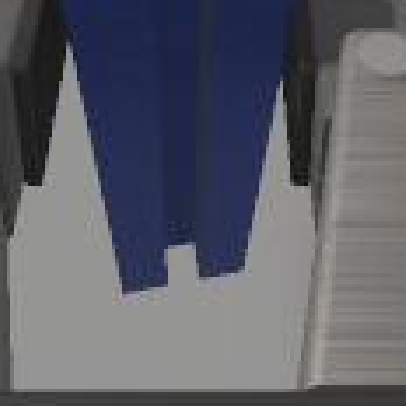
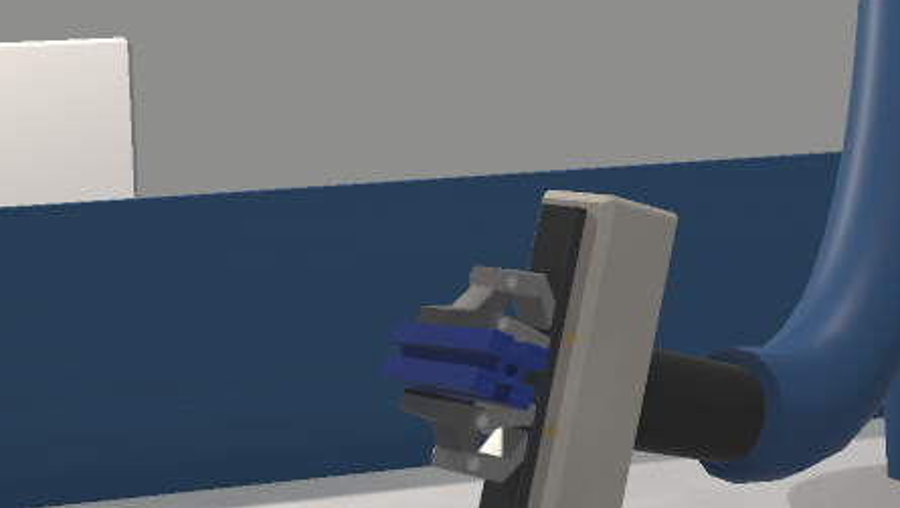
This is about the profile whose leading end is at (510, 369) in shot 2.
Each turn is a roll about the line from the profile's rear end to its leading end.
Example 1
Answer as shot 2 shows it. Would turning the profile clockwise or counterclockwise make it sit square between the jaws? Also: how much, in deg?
counterclockwise, 9.8 deg
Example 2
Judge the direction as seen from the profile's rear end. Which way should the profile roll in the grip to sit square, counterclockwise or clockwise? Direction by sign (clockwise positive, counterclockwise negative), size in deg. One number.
9.8
